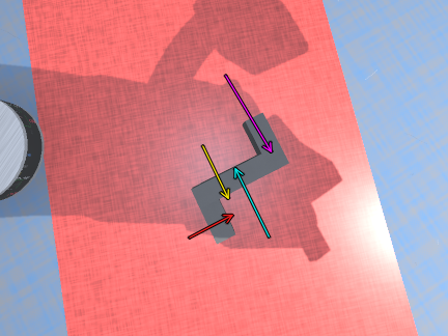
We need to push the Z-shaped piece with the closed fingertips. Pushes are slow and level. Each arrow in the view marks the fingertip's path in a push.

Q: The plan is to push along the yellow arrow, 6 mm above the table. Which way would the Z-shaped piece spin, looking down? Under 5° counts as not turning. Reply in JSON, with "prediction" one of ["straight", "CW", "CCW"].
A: {"prediction": "CCW"}
